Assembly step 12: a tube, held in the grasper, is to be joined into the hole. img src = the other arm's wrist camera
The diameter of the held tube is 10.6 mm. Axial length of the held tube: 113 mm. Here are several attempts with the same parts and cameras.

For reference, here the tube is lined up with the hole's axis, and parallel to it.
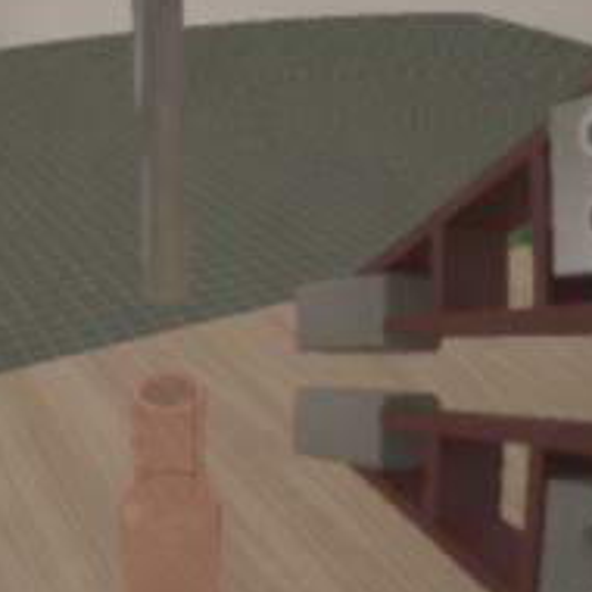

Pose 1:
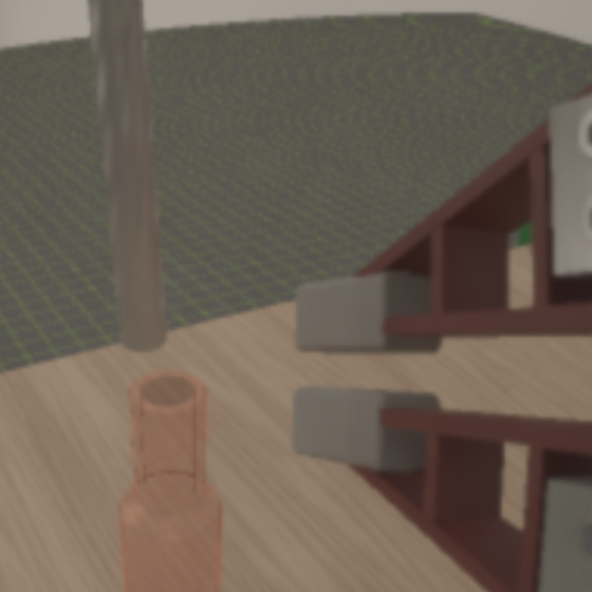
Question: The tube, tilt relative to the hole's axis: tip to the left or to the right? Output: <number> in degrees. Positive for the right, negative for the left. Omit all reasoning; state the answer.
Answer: 2.2
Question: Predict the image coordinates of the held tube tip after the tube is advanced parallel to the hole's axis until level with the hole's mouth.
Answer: [146, 403]
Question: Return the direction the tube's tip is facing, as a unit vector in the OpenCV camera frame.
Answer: [0.07, 0.83, 0.55]
